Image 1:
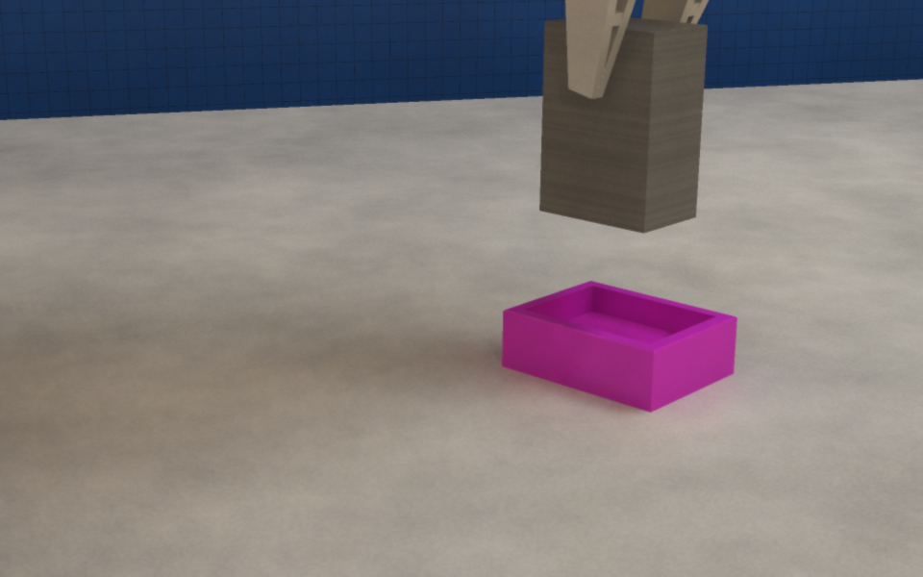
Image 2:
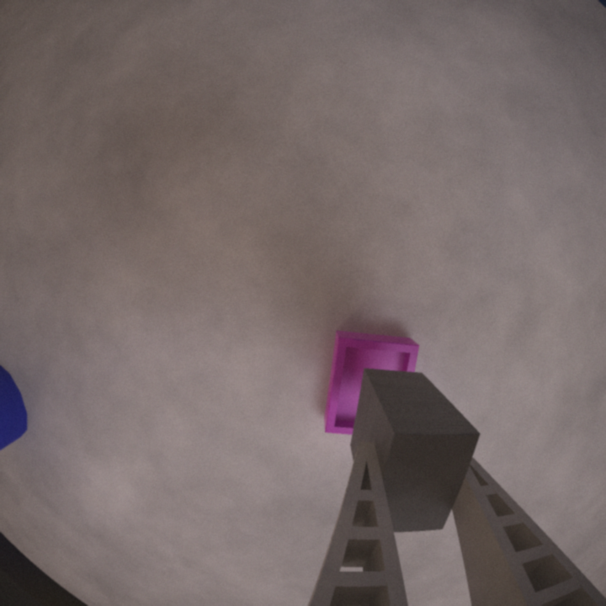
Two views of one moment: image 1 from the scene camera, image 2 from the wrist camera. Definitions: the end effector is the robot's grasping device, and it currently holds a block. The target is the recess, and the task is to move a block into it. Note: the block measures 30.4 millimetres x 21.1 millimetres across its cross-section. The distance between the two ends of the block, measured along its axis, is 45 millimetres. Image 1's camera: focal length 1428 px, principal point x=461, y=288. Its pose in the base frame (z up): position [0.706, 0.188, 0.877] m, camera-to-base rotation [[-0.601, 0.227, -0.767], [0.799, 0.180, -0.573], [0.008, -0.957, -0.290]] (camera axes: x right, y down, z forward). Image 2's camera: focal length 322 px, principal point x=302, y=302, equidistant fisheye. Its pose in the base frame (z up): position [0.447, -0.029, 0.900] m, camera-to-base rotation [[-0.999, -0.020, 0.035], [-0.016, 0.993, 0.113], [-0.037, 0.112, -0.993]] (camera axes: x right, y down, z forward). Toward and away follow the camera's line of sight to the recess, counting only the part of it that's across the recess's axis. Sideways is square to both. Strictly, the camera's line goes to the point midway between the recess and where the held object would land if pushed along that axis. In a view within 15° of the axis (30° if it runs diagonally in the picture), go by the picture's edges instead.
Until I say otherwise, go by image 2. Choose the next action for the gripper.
It's lined up and straight, so push it straight in.
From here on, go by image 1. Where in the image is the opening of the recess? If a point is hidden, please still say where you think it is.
x=619, y=312
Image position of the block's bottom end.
x=617, y=214
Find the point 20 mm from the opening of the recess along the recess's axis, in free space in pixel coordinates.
x=623, y=232
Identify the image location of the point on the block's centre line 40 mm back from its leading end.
x=624, y=44
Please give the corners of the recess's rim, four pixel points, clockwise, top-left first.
x=524, y=309, x=593, y=285, x=716, y=316, x=649, y=343
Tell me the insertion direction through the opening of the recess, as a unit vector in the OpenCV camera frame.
[-0.01, 0.96, 0.29]
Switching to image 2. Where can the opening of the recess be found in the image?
x=372, y=391
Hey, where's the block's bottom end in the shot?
x=385, y=410
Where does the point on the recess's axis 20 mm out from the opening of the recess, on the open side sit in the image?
x=380, y=411
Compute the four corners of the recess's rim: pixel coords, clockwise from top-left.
x=346, y=346, x=410, y=352, x=394, y=430, x=334, y=426
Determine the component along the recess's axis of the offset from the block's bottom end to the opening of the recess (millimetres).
23.9 mm
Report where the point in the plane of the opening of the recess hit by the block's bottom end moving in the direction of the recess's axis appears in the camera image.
x=374, y=386
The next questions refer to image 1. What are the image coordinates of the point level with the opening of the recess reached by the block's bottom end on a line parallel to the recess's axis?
x=613, y=310
